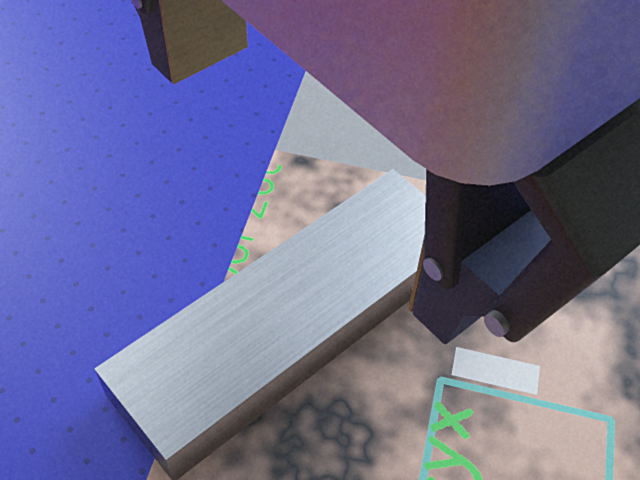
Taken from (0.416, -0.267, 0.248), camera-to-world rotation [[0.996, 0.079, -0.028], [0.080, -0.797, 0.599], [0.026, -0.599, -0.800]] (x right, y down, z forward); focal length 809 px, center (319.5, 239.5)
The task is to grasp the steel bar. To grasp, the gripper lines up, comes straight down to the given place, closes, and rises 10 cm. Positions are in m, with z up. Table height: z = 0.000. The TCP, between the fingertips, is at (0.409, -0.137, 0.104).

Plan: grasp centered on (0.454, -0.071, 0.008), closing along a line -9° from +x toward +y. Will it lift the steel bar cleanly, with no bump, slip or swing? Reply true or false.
false
